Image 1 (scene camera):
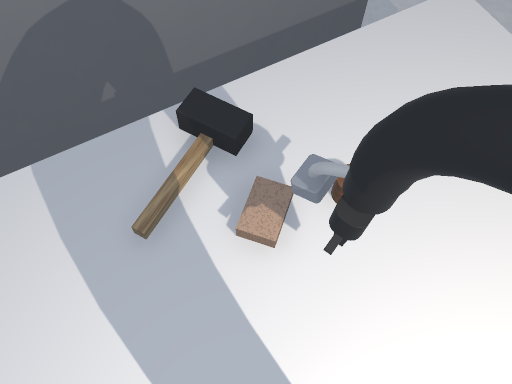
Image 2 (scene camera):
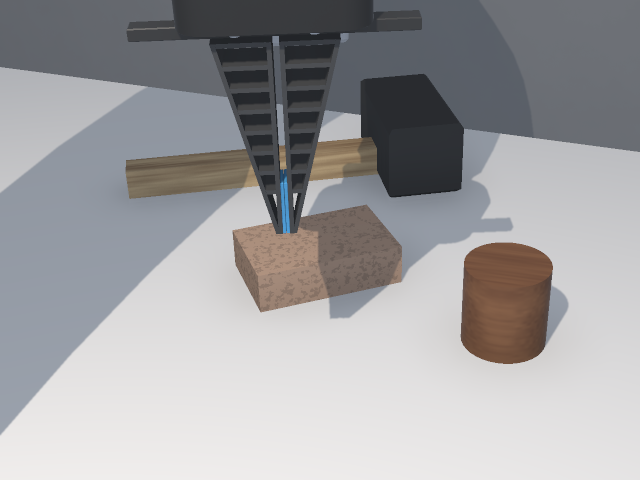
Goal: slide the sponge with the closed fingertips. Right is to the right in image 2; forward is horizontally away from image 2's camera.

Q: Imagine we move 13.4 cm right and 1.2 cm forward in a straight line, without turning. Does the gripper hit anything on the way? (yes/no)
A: no
